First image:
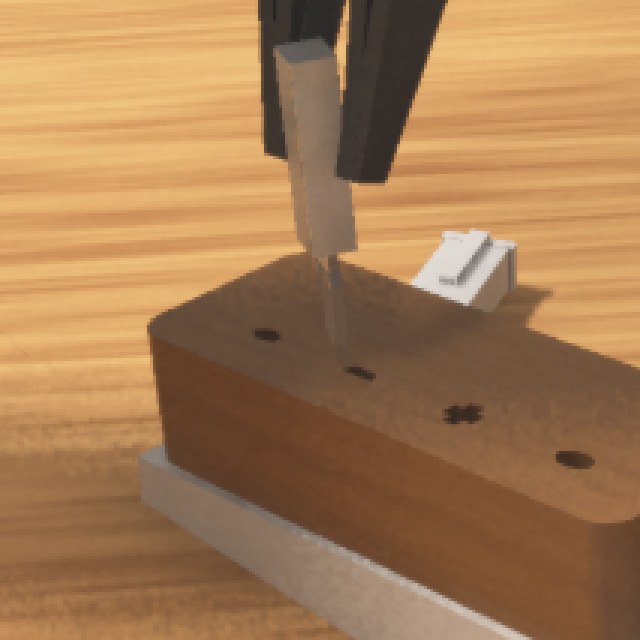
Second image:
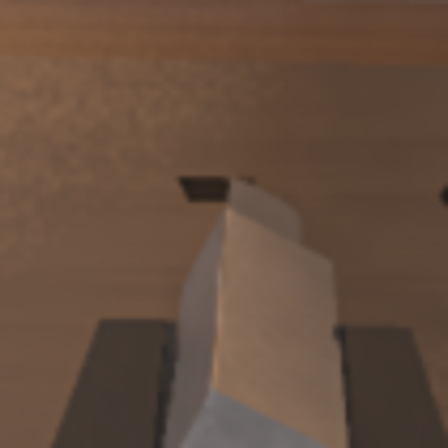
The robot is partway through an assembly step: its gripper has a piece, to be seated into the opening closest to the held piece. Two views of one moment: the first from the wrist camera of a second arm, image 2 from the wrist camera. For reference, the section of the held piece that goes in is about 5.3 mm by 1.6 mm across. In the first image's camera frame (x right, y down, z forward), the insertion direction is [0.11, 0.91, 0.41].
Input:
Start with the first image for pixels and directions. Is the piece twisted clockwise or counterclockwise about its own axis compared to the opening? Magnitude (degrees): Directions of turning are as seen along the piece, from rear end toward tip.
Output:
Clockwise, 27 degrees

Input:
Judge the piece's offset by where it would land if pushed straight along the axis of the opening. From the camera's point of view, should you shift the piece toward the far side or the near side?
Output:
The near side

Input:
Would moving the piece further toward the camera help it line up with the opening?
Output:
Yes
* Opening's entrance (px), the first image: x=360, y=372
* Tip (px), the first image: x=338, y=349
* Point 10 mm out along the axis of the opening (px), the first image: x=352, y=301
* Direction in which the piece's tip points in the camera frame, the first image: [0.11, 0.91, 0.41]
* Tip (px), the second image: x=259, y=195
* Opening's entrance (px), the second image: x=216, y=190
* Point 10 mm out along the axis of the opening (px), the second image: x=212, y=241
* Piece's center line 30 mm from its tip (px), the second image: x=255, y=383
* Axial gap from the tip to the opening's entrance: 2.6 mm
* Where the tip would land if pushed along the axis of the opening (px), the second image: x=259, y=182
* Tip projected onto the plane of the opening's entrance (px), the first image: x=340, y=367
